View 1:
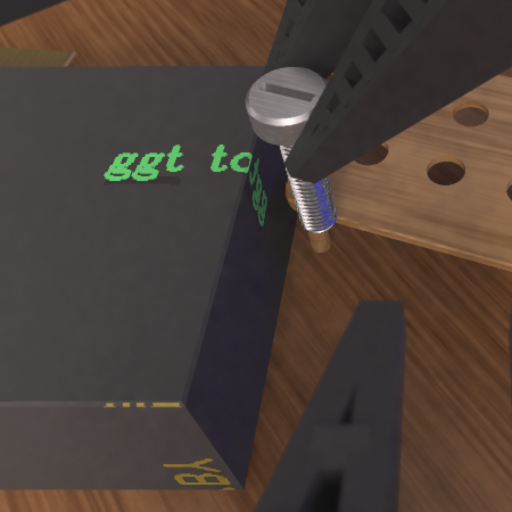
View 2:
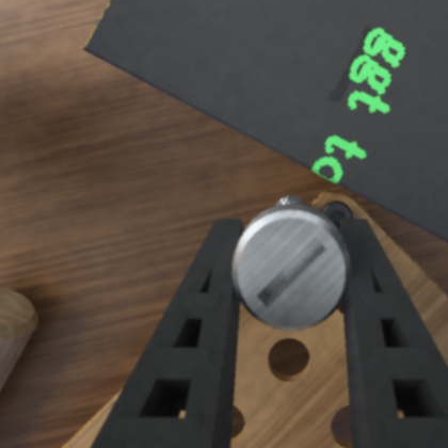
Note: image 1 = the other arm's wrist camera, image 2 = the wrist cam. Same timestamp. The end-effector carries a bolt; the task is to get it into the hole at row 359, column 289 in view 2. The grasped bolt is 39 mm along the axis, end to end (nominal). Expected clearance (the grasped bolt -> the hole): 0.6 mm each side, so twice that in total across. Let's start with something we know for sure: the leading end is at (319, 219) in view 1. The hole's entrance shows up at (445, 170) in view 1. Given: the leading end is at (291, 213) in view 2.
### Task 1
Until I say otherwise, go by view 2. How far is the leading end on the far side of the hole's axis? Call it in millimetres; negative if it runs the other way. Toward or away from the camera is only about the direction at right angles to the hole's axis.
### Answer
-31

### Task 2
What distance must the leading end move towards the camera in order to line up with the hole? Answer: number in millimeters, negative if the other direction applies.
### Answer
-31
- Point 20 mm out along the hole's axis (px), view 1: (444, 109)
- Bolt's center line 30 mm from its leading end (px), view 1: (295, 125)
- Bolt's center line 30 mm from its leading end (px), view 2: (291, 252)
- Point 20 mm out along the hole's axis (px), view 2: (288, 424)
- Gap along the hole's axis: 0 mm
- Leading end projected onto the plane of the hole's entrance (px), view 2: (291, 213)
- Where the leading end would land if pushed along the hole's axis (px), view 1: (319, 219)

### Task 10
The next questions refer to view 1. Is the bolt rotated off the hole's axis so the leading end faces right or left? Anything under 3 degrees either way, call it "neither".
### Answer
neither

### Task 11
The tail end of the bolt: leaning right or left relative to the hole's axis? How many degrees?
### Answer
0 degrees
